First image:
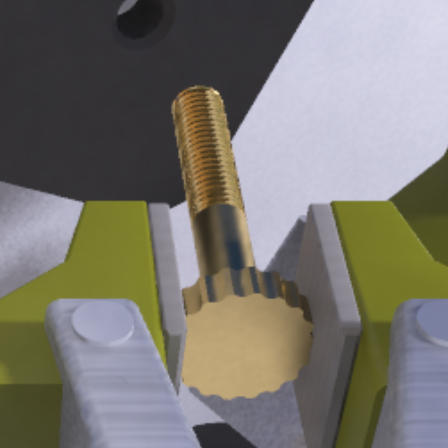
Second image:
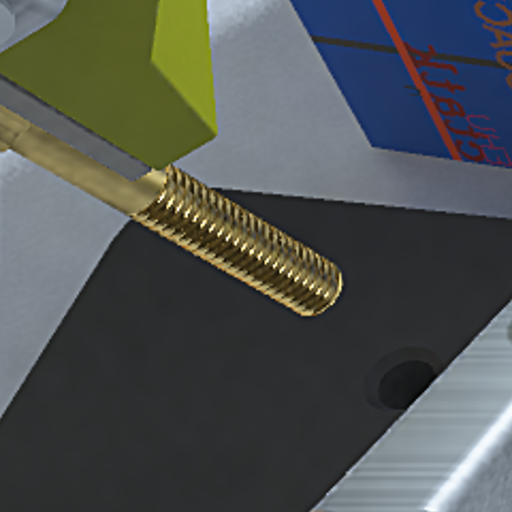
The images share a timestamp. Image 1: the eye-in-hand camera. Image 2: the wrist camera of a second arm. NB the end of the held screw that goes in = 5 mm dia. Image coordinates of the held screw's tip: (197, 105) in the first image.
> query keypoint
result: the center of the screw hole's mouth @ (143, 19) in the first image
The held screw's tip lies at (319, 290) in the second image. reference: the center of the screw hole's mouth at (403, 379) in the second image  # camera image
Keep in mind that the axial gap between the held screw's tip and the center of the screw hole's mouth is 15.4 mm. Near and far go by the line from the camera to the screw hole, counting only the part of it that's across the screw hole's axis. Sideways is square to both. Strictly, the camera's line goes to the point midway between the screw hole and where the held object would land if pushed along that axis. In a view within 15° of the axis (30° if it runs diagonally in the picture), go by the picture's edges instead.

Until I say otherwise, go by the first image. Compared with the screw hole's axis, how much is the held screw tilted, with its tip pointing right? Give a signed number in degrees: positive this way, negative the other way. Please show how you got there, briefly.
Tip at (197, 105)
30 mm back along its center line: (235, 313)
If it were straight, that would be at (358, 279)
The difference has a component of 112.2 px left
At about 12.17 px/mm, that's 112.2 / 12.17 = 9.2 mm
Its tail end leans asin(9.2 / 30) = 18° that way, so its tip points right
Answer: +18
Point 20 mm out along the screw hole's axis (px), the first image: (233, 113)
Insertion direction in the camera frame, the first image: [-0.34, -0.59, 0.73]
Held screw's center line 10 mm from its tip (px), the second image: (227, 235)
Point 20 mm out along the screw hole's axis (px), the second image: (313, 238)
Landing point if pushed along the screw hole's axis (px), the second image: (389, 395)
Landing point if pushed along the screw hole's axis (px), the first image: (131, 33)
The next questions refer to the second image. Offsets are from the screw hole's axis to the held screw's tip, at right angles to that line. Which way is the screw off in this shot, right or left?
It's off to the left.
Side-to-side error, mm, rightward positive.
-1.8 mm
